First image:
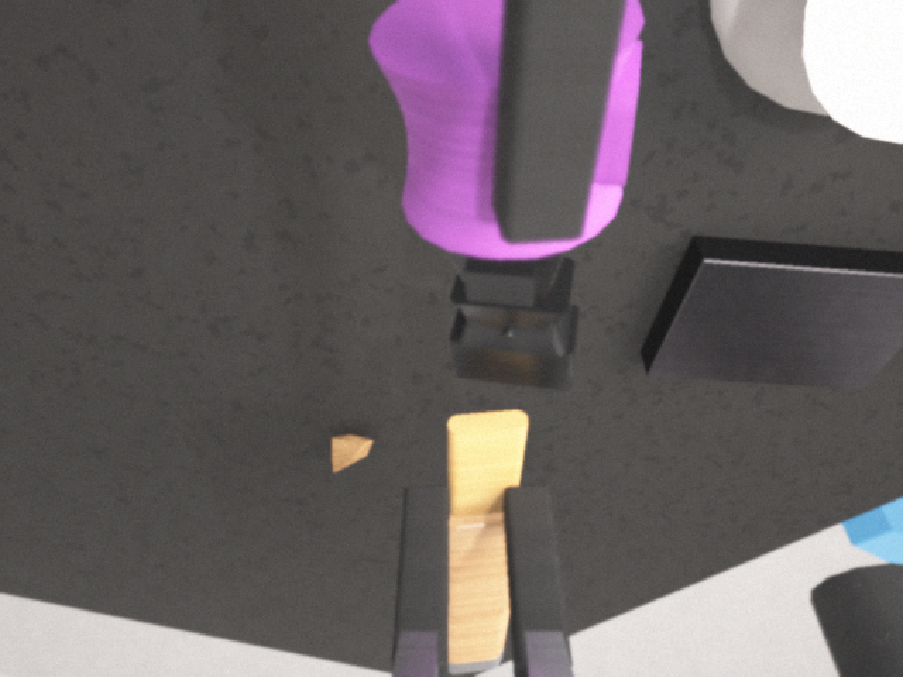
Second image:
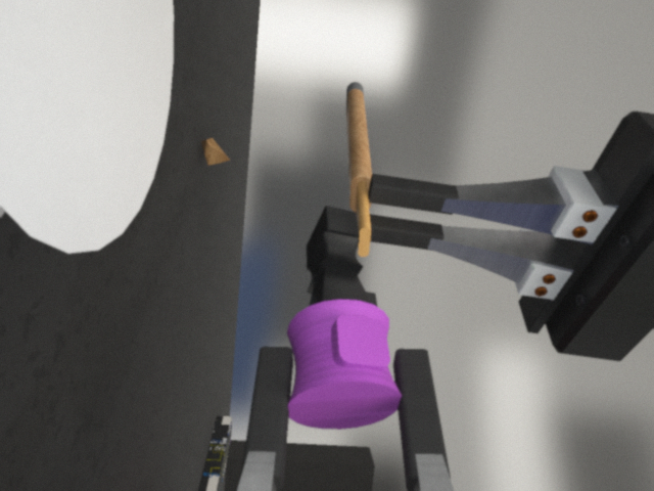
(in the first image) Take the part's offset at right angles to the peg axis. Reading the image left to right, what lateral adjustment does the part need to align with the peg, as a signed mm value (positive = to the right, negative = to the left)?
-4.4 mm
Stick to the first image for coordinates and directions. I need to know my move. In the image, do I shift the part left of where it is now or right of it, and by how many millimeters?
Left of it, 4.4 mm
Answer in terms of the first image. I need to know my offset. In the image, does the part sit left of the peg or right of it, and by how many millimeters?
Right of it, 4.4 mm
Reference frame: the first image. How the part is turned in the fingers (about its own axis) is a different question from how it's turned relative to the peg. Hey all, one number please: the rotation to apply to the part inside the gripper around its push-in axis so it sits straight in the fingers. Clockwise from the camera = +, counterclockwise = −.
-19°
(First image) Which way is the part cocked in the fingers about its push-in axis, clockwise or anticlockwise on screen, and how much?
clockwise, 19°
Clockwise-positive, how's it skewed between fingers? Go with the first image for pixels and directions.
+19°
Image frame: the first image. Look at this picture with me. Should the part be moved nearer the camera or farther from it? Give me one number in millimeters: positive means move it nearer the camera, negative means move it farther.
+14.7 mm
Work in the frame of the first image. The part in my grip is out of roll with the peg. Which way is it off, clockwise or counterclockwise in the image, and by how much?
Clockwise, by 19°.
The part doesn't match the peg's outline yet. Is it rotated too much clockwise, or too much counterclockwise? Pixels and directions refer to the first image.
It's rotated too much clockwise.
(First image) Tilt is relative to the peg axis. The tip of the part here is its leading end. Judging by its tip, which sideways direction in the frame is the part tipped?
Right
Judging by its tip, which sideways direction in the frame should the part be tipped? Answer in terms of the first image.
Left
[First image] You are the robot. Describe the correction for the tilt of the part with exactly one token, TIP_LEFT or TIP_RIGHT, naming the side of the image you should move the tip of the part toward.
TIP_LEFT
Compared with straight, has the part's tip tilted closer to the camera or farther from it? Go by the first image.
Farther from the camera.
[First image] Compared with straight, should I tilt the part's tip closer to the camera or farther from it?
Closer to the camera.
